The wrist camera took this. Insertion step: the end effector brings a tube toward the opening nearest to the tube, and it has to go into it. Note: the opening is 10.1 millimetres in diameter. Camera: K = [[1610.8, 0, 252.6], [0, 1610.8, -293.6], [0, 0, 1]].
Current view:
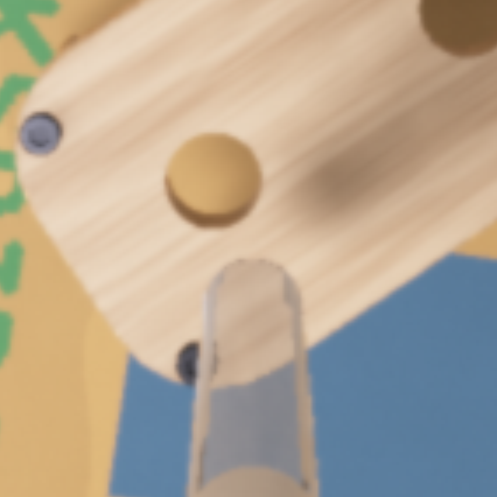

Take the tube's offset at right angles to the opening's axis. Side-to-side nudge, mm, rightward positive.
-4.1 mm
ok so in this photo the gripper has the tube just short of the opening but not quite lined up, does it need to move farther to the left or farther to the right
farther to the left
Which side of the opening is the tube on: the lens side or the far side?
the far side
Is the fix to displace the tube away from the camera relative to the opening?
No
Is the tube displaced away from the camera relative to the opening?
Yes
